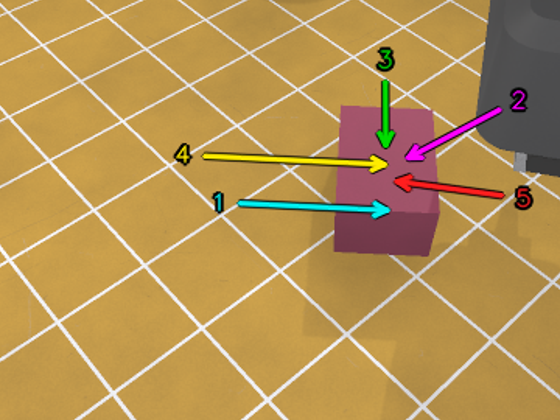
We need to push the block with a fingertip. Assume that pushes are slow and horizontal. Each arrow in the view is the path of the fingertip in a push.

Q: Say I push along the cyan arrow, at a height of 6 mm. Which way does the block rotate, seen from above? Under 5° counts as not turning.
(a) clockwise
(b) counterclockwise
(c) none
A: b
